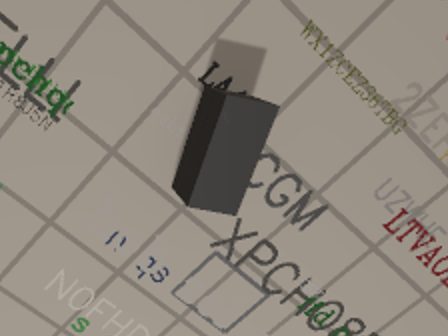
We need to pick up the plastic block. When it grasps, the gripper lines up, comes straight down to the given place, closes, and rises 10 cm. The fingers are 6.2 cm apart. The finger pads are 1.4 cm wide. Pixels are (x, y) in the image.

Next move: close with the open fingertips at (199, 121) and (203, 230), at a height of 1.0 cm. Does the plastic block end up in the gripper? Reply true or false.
false
